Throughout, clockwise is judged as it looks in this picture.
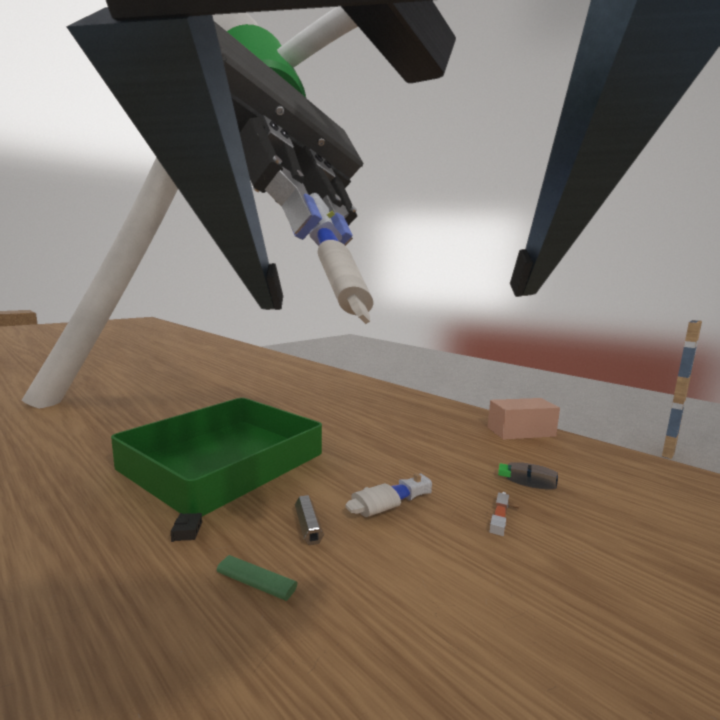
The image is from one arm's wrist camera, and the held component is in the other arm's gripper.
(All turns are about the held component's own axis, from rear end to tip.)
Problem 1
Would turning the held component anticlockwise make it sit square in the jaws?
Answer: yes
